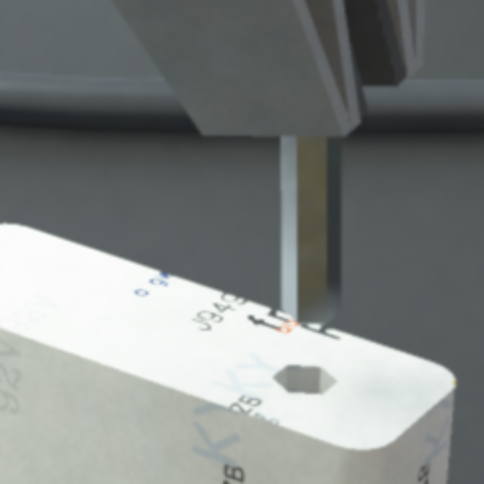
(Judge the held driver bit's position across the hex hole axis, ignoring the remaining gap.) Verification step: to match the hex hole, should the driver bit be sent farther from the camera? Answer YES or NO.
YES
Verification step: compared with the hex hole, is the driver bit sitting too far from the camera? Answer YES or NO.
NO
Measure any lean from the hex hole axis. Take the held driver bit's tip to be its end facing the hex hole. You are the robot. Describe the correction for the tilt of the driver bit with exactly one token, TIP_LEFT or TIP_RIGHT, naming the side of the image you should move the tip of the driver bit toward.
TIP_LEFT
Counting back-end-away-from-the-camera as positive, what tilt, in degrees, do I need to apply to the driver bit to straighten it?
5 degrees
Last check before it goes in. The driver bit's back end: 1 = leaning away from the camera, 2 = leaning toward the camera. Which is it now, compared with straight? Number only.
2
